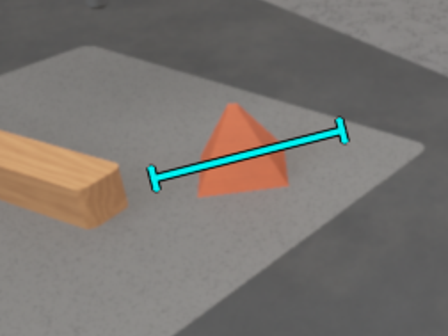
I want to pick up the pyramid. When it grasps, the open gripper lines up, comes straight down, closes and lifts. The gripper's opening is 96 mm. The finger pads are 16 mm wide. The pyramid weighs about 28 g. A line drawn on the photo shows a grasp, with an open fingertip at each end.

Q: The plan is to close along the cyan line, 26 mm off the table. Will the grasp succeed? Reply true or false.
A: false
